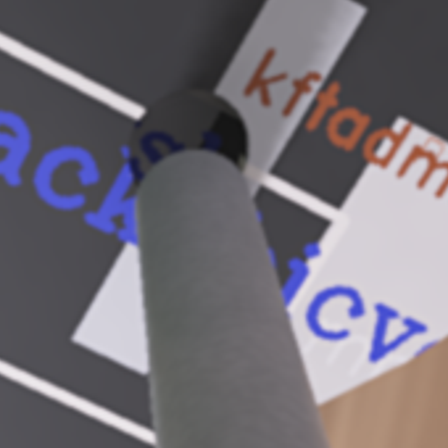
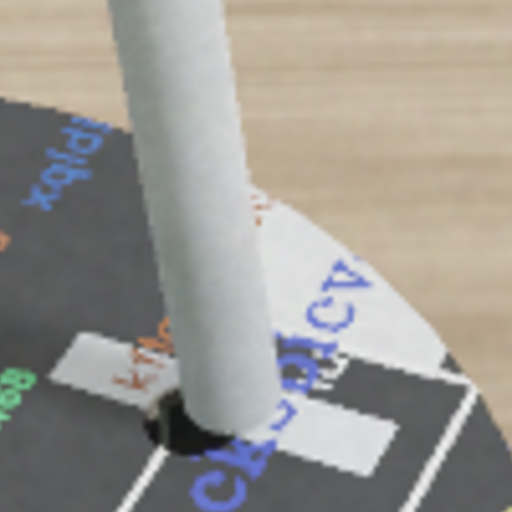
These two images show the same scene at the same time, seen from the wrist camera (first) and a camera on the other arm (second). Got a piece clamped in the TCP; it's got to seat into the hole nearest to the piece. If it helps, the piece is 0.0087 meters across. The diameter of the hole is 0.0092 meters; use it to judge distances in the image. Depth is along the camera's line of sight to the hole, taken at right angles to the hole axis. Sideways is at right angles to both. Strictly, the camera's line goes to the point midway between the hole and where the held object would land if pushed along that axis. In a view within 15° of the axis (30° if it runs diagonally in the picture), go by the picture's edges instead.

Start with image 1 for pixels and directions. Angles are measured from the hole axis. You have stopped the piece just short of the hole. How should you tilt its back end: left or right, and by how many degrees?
Right, 3°
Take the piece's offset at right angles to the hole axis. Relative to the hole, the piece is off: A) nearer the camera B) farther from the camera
B
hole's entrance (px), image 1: (188,150)
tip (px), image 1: (192,208)
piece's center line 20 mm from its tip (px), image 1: (209,292)
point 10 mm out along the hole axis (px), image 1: (207,193)
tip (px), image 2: (232,395)
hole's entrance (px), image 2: (193,418)
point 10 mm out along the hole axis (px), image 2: (185,337)
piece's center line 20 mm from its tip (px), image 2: (205,241)
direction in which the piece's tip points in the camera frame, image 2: [0.17, 0.74, 0.65]
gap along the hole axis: 2.3 mm
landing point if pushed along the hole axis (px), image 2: (234,413)
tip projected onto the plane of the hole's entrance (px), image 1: (188,198)
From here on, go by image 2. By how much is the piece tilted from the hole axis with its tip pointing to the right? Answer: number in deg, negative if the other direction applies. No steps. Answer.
+3
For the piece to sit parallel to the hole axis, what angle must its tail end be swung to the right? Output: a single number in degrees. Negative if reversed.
+3
